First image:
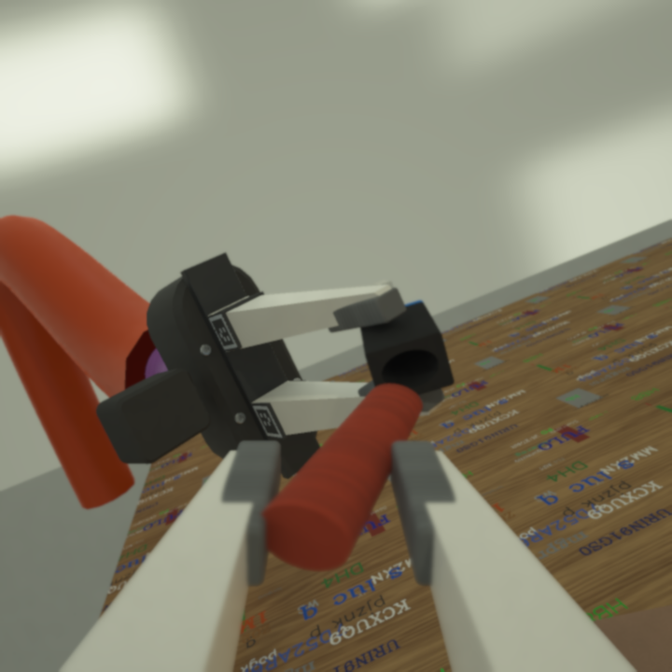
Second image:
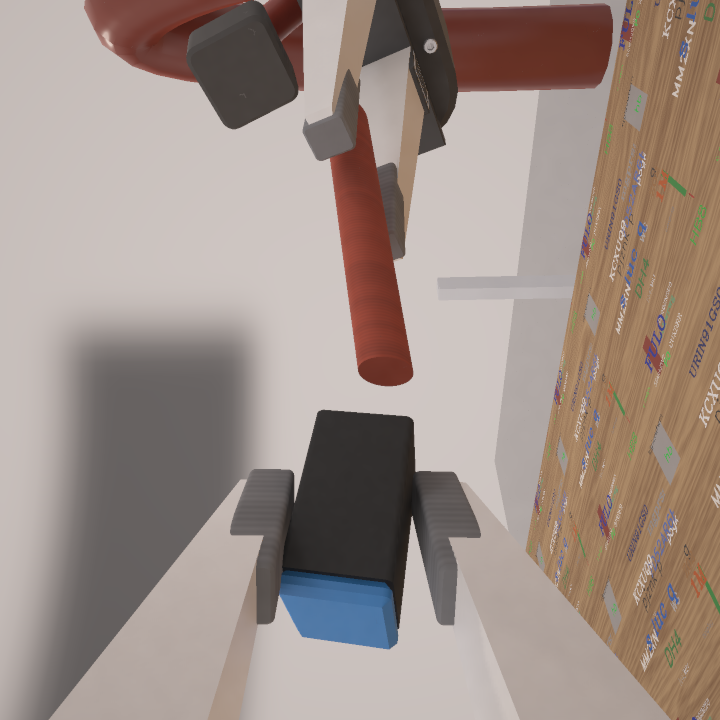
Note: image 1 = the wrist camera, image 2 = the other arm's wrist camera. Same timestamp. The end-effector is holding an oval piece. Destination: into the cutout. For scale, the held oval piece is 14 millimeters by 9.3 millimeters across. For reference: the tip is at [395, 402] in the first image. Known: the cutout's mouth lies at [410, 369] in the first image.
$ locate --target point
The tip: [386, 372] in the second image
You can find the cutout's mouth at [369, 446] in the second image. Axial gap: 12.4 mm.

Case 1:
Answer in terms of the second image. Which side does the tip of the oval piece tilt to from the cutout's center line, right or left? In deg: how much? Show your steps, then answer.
Tip at [386, 372]
50 mm back along its center line: [355, 174]
If it were straight, that would be at [413, 212]
The difference has a component of 61.7 px left
At about 4.31 px/mm, that's 61.7 / 4.31 = 14.3 mm
Its back end leans asin(14.3 / 50) = 17° that way, so its tip points right
=> right, 17°

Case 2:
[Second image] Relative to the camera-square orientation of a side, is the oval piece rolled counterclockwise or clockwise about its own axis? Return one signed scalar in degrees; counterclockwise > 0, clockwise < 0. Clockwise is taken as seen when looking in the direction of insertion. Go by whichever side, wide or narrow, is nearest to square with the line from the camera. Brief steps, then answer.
Across its tip, its midline runs from [365, 380] to [408, 364]
Square to the camera, that would run from [361, 376] to [410, 368]
So it's rolled about 24° clockwise
=> -24

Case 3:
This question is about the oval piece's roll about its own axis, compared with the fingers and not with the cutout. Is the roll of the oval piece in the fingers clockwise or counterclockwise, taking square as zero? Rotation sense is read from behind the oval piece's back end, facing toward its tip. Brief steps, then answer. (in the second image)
Across its tip, its midline runs from [365, 380] to [408, 364]
Square in the fingers, that would run from [363, 378] to [409, 365]
So it's rolled about 8° clockwise
=> clockwise

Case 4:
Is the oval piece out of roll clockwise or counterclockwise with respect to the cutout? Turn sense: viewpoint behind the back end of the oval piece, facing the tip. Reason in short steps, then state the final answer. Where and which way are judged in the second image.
Across its tip, its midline runs from [365, 380] to [408, 364]
Matched to the cutout, that would run from [361, 376] to [410, 368]
So it's rolled about 25° clockwise
=> clockwise

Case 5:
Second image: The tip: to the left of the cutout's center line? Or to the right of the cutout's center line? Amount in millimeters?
right, 0.7 mm

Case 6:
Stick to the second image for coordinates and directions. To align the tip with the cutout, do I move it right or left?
left

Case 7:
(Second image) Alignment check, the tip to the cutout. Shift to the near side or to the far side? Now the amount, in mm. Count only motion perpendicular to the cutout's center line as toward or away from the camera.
far side, 6.4 mm

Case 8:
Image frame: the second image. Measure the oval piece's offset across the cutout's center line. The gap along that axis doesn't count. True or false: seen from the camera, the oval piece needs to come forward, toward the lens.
False

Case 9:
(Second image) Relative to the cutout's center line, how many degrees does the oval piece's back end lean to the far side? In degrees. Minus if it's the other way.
-12

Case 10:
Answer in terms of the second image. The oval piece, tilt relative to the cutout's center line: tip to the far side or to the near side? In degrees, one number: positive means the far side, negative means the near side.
12
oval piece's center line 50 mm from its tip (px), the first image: [339, 483]
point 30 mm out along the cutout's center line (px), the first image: [429, 423]
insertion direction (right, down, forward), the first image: [-0.02, -0.34, 0.94]
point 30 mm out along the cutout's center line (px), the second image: [390, 327]
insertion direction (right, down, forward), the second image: [-0.16, 0.75, -0.64]
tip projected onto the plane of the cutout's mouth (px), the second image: [376, 427]
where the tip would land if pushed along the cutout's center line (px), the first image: [390, 381]

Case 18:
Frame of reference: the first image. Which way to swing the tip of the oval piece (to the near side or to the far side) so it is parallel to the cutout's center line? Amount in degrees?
near side, 15°

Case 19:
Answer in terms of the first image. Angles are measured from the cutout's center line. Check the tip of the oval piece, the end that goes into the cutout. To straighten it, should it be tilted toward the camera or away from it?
Toward the camera

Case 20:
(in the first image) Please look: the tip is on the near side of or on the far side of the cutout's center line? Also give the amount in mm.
far side, 1.8 mm

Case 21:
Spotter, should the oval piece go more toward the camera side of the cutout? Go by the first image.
Yes
